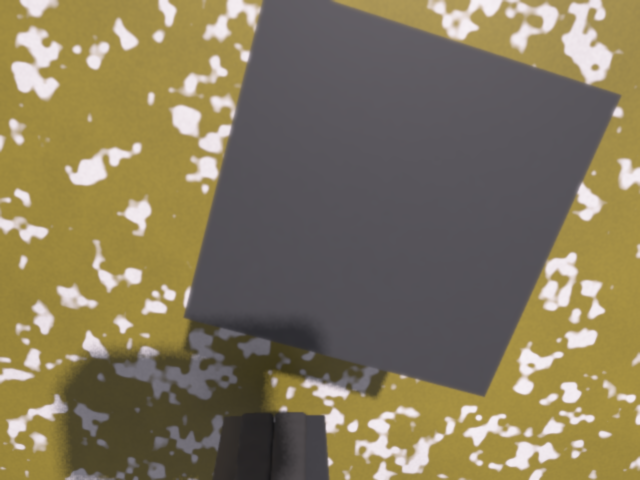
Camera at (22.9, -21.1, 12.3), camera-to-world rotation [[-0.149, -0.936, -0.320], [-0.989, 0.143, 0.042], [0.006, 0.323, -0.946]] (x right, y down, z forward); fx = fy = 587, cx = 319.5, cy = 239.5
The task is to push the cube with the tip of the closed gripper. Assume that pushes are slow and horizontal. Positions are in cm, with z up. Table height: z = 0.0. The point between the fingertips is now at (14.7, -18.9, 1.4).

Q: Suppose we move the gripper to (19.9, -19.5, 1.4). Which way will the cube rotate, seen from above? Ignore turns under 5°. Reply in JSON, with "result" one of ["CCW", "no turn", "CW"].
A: {"result": "CW"}

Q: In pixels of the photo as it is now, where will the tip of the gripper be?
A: (260, 215)

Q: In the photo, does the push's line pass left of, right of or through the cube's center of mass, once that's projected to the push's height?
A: Left of it

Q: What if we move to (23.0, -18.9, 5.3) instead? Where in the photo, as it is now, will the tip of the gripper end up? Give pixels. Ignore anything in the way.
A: (127, 54)

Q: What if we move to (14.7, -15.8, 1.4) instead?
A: (137, 461)

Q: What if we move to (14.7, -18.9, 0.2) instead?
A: (280, 408)

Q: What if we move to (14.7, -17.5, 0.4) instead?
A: (221, 422)
